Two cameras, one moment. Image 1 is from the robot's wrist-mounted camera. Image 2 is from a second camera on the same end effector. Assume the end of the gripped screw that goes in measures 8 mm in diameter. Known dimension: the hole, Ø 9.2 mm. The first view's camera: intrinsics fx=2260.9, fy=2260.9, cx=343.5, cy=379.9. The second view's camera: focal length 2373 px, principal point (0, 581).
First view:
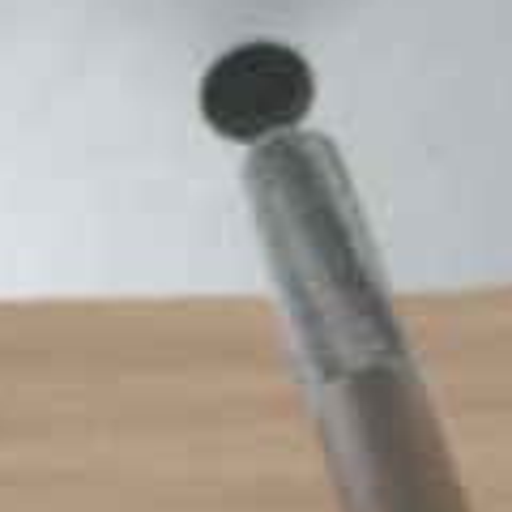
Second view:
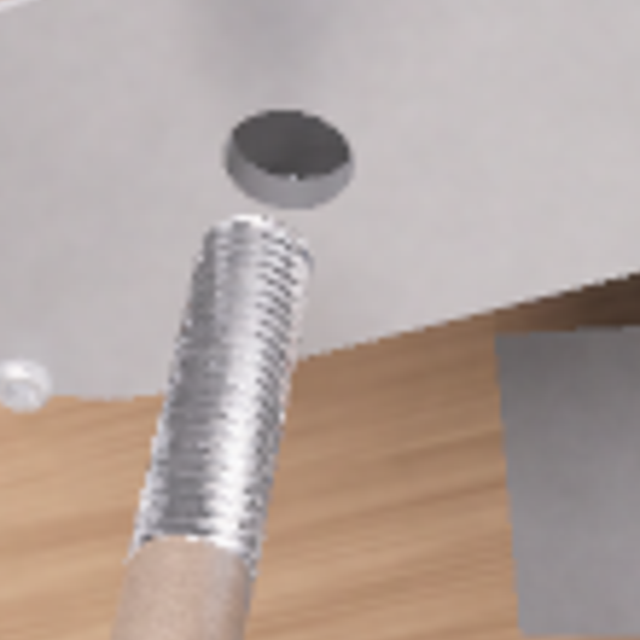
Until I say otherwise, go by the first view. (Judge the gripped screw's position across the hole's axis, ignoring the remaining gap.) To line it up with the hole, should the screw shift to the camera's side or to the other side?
the camera's side
